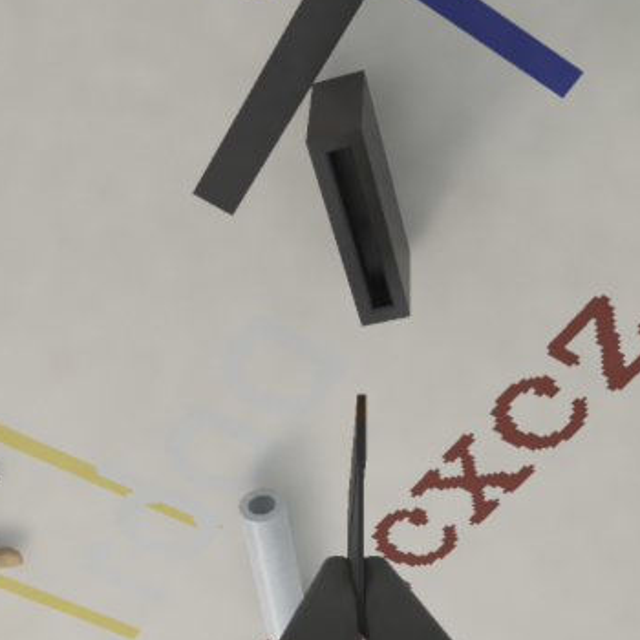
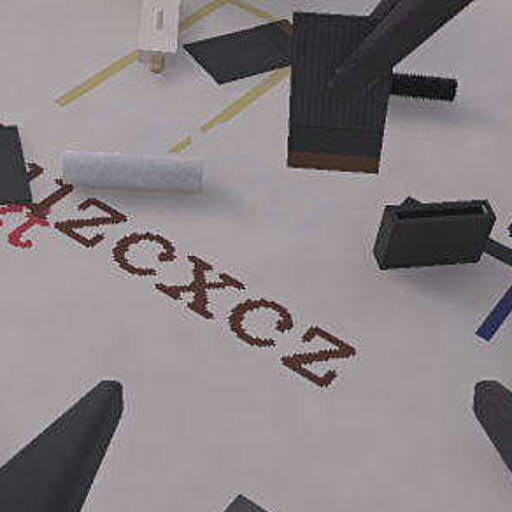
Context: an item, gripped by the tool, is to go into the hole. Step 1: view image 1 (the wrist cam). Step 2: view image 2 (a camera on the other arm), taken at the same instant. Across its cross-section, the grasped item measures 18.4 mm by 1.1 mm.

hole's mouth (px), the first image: [361, 234]

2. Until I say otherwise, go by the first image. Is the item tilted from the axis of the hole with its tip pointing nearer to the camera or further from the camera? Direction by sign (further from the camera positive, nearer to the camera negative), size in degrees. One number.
-6

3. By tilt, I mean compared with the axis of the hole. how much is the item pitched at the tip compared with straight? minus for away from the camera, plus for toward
+6°
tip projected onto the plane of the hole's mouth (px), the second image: [326, 197]
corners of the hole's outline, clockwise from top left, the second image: [395, 210], [482, 205], [486, 212], [399, 218]

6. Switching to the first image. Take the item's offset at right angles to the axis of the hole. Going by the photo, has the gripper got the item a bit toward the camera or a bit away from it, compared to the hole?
A bit away from the camera, 24 mm.
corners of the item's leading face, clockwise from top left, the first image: [357, 393], [366, 394], [356, 497], [348, 497]
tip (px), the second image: [332, 169]
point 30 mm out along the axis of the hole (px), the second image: [485, 84]
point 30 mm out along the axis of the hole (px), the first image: [353, 416]
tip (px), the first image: [356, 448]

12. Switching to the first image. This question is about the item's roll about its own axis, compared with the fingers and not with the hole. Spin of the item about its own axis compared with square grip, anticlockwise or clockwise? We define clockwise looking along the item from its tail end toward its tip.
clockwise
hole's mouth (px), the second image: [441, 211]
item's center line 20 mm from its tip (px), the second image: [340, 81]
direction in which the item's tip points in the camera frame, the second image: [-0.01, 0.58, 0.81]

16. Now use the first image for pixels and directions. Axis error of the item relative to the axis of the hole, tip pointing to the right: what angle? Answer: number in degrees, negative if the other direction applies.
-1
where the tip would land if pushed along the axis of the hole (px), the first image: [358, 409]

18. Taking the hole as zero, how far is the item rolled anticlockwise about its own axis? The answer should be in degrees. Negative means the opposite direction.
-18

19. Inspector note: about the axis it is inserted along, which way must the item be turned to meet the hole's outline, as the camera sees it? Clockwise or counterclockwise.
counterclockwise
